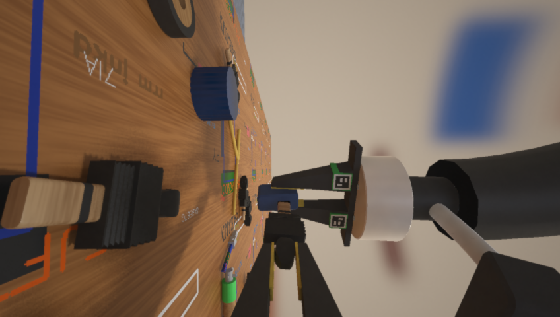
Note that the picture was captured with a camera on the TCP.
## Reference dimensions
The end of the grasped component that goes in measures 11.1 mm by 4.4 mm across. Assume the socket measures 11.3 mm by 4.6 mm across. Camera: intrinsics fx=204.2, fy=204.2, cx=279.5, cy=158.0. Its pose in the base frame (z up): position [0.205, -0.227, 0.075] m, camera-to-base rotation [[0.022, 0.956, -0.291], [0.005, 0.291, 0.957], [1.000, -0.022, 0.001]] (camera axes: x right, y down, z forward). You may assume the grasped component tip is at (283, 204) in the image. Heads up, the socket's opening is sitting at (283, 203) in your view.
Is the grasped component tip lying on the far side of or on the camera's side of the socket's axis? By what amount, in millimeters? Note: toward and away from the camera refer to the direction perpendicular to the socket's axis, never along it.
1.8 mm to the camera's side
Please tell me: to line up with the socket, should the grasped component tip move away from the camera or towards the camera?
away
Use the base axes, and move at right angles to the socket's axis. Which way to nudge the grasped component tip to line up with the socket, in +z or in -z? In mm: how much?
0.1 mm +z
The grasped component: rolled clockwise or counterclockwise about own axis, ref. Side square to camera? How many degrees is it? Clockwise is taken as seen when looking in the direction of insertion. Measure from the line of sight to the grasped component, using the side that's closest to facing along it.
7° clockwise
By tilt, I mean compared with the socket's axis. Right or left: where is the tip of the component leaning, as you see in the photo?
right
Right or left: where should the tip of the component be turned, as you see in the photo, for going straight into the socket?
left
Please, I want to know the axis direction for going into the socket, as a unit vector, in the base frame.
[-0.62, 0.78, -0.03]
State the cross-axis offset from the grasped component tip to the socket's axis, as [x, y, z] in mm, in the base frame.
[1.4, 1.1, 0.1]
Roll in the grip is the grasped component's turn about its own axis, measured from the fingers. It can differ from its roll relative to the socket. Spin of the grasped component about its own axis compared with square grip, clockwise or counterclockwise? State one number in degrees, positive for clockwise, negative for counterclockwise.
7
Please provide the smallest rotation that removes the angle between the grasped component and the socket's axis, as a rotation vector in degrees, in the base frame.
[-2, -2, 0]
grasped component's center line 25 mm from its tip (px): (284, 221)
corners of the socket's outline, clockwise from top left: (277, 201), (289, 201), (289, 205), (277, 205)
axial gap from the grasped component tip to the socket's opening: 3.8 mm
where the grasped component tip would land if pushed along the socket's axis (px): (283, 201)
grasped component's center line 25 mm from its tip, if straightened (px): (285, 221)
